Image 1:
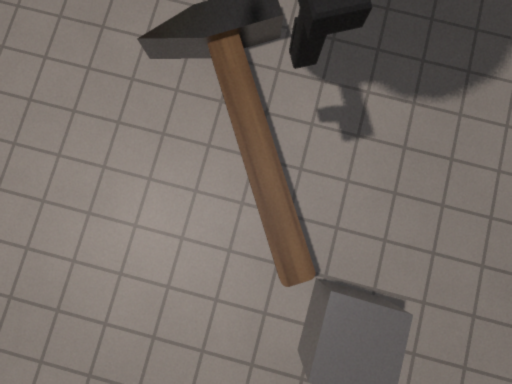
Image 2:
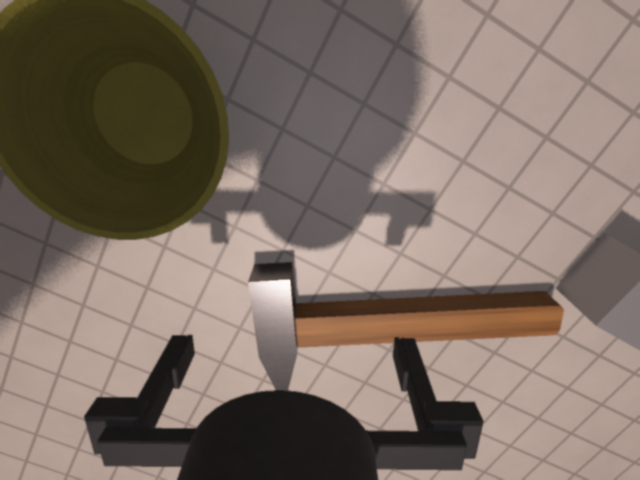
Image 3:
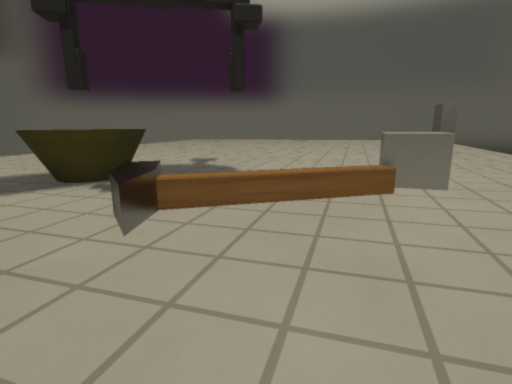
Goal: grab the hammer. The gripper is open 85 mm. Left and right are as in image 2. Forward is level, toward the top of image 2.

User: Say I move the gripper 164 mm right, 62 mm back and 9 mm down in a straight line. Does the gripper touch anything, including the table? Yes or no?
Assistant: No
